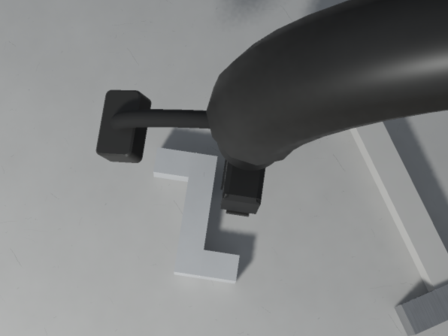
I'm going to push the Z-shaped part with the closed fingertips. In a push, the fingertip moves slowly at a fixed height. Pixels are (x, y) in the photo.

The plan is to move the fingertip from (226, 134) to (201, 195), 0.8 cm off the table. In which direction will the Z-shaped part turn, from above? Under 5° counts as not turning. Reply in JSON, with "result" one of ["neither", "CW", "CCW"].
{"result": "neither"}
